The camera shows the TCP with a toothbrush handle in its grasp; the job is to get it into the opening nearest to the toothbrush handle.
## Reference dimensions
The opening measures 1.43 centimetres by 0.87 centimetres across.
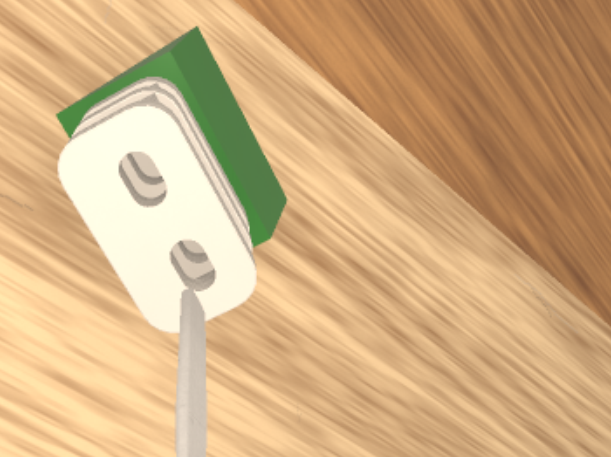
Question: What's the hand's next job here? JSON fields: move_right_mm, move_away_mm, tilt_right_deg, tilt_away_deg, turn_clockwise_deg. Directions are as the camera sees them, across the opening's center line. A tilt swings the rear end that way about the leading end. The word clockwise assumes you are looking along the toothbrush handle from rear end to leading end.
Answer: {"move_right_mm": -0.3, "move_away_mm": -1.4, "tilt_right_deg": 0, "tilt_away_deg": 0, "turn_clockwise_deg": 0}
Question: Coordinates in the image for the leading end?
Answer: (193, 297)
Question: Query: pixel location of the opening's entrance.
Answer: (192, 265)
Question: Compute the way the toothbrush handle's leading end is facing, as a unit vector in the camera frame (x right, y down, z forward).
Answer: [0.00, -0.38, 0.92]
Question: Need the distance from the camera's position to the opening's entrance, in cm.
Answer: 21.0 cm
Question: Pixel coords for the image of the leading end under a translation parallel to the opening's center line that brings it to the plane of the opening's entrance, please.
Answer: (193, 270)
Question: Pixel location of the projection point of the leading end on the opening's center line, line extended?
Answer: (192, 292)
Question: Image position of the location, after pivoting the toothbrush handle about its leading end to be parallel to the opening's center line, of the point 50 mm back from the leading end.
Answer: (191, 411)
